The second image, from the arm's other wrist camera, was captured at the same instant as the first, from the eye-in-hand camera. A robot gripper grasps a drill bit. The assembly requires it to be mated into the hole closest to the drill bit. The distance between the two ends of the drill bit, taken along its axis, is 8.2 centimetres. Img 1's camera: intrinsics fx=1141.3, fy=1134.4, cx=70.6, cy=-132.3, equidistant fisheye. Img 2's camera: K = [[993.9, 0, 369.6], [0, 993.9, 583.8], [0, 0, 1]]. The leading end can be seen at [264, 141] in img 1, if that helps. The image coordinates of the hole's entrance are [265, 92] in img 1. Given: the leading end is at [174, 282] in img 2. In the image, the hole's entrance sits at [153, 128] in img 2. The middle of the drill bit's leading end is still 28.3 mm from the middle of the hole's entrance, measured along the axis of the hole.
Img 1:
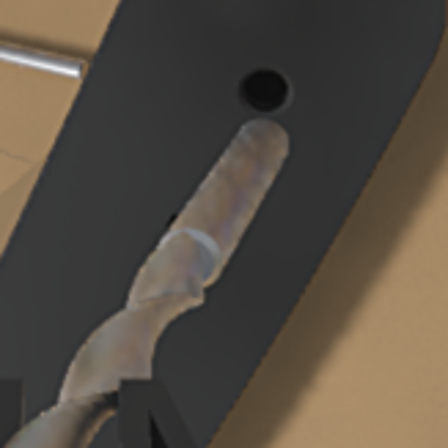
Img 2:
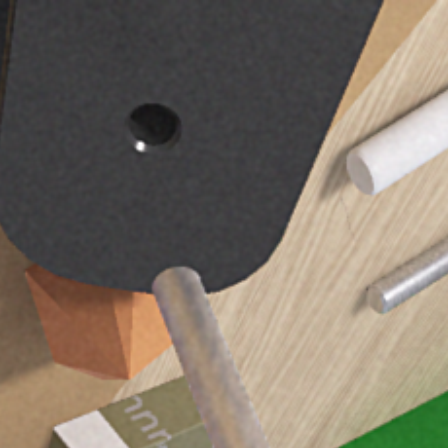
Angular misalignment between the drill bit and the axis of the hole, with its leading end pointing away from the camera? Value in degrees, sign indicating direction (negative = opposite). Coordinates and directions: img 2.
-1
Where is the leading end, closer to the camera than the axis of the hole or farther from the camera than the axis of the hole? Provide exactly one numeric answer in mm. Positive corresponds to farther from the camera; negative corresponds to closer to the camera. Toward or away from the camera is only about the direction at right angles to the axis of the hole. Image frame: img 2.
+3.1
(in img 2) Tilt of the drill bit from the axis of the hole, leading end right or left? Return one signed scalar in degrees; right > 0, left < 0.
-11
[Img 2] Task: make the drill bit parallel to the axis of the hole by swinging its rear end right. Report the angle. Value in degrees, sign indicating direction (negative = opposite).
-11
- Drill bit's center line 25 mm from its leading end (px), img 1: [217, 216]
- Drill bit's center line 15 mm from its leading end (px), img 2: [207, 362]
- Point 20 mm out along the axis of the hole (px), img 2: [165, 222]
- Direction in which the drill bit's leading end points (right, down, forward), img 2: [-0.37, -0.84, 0.40]
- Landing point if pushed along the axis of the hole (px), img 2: [156, 146]
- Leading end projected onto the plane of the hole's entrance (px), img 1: [267, 73]
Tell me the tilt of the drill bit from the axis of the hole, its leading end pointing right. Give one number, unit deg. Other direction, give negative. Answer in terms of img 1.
+11
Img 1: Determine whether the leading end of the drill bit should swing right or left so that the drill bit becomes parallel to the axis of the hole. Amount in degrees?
11 degrees left
